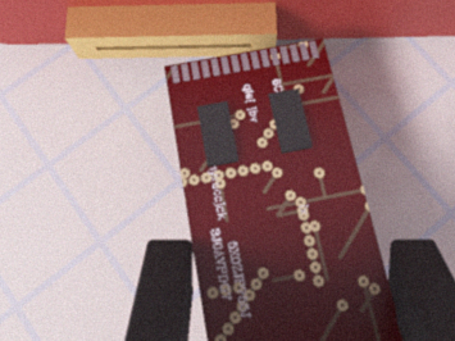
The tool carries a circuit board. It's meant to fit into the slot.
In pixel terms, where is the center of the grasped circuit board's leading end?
(244, 53)

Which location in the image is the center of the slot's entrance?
(173, 47)

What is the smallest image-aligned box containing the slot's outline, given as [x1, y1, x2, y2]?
[95, 43, 251, 50]

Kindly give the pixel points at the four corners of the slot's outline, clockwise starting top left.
(95, 46), (251, 43), (251, 47), (97, 50)

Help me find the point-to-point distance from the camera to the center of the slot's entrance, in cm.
14.7 cm

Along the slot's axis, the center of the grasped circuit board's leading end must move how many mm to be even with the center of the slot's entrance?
4.0 mm

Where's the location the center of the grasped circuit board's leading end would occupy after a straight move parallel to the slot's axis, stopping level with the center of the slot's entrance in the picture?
(243, 34)

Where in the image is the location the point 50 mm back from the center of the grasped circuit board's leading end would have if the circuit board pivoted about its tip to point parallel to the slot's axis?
(249, 323)

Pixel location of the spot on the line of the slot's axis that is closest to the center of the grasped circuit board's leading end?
(173, 65)

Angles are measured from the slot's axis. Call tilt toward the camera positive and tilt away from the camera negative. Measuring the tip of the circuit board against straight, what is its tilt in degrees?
-3.2°

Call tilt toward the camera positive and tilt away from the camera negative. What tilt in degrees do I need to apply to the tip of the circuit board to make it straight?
+3.2°

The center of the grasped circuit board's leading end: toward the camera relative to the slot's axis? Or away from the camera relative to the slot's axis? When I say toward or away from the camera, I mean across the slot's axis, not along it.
toward

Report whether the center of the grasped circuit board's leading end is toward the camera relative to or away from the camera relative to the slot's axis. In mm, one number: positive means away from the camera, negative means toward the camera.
-7.1

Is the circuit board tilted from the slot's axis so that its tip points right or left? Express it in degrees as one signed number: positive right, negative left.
-9.9

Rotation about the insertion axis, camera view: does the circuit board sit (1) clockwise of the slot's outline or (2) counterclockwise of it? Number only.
1
